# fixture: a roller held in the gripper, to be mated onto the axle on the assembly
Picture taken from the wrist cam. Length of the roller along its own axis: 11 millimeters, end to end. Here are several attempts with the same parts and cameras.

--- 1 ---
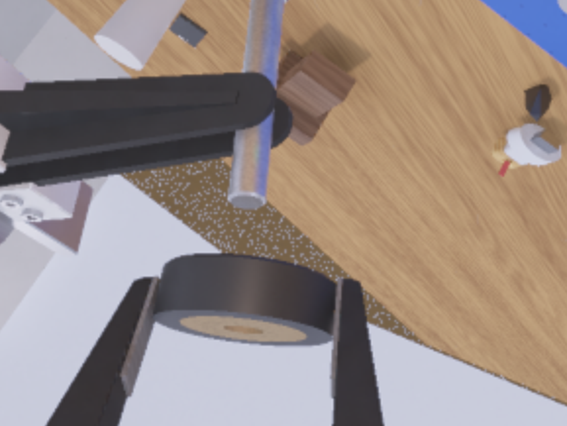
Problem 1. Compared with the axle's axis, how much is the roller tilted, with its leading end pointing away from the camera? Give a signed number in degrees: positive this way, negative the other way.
-7
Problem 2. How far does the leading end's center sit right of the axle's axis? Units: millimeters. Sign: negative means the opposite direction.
2.7
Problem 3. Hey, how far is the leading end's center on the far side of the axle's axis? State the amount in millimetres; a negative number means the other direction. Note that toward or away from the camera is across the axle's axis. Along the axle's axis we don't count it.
8.9
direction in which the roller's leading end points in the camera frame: [0.08, -0.92, 0.38]

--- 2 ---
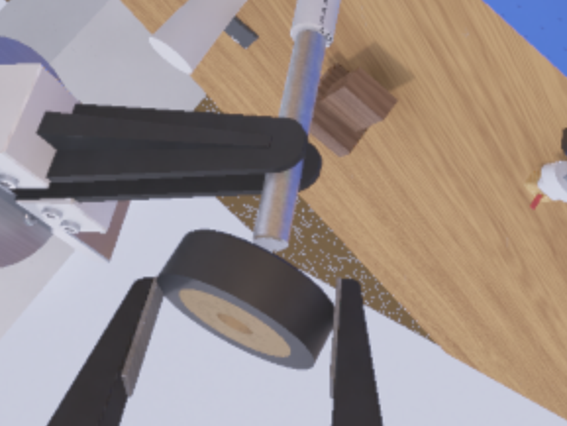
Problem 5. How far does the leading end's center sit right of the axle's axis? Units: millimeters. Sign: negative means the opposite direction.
-0.2
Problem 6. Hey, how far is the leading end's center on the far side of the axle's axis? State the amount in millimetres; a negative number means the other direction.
-1.3
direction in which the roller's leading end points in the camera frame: [0.41, -0.77, 0.49]

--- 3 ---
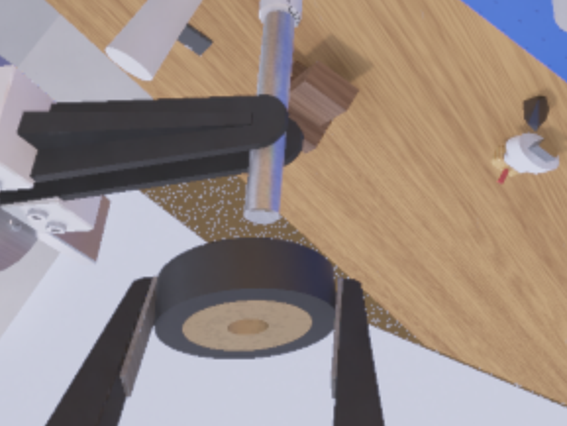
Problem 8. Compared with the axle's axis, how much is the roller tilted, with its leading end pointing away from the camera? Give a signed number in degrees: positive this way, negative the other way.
6
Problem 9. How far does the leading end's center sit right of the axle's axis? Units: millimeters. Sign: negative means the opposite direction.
-1.8
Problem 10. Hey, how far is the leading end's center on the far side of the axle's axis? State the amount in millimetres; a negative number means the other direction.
-2.1
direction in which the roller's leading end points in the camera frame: [-0.12, -0.83, 0.55]

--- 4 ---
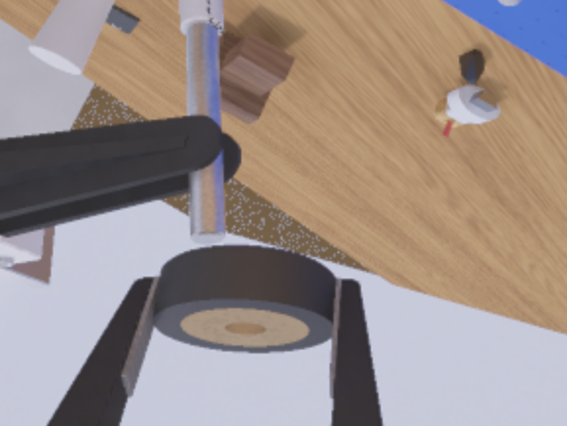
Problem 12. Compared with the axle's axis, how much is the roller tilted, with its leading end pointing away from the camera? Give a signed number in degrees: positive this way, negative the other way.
3
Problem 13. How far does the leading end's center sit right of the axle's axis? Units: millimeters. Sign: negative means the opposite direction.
8.8
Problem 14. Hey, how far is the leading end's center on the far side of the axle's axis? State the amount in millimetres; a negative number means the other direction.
-9.6
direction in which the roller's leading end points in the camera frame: [0.00, -0.87, 0.49]

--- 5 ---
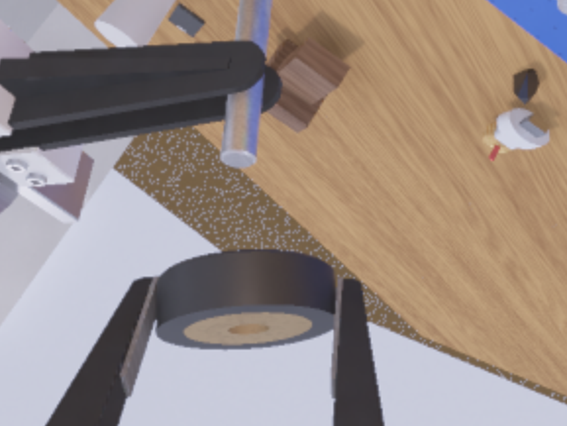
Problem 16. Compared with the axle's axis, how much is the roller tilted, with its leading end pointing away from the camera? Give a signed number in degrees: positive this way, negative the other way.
-3
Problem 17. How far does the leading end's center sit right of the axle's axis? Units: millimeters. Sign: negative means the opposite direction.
4.7
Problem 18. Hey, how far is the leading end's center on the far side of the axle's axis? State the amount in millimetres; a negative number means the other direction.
2.9
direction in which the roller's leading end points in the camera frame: [-0.10, -0.90, 0.42]

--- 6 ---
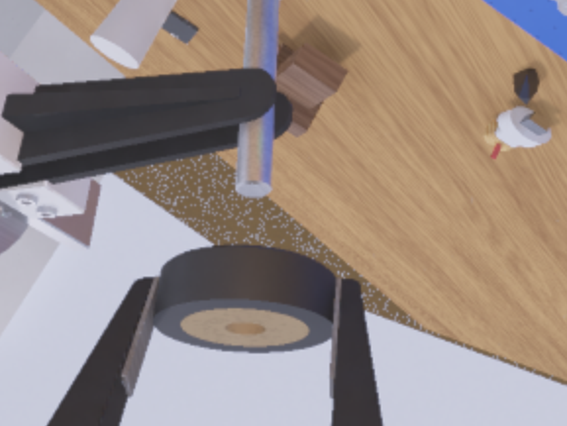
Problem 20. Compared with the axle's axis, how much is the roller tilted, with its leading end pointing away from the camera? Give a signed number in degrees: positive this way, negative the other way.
0
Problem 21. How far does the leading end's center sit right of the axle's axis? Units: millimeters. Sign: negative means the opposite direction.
0.4
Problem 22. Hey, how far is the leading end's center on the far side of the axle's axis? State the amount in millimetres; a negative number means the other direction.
1.5
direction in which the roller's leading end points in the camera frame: [0.00, -0.87, 0.49]

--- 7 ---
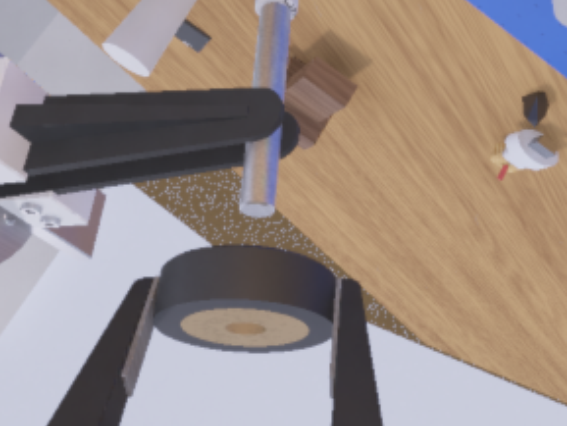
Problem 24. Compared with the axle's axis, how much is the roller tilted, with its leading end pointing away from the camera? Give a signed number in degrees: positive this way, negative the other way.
0
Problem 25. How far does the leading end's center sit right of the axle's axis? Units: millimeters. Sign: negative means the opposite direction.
0.0
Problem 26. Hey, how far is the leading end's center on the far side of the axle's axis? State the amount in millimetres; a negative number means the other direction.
0.0
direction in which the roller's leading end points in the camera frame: [0.00, -0.87, 0.49]

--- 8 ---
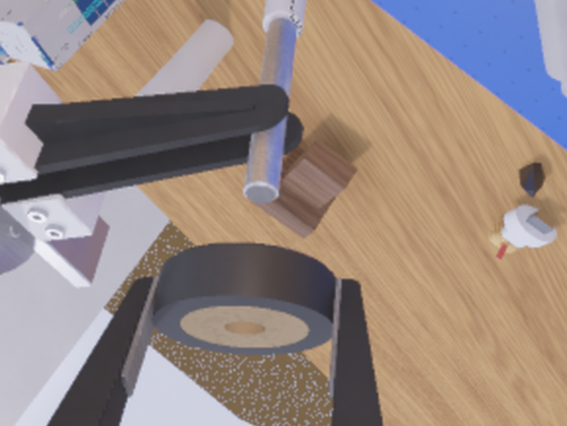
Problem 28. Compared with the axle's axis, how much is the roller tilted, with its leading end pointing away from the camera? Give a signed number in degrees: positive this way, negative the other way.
-8
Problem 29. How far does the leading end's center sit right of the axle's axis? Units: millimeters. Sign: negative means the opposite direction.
0.2
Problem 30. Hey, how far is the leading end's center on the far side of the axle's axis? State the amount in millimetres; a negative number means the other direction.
1.5
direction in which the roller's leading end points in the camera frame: [0.00, -0.86, 0.51]
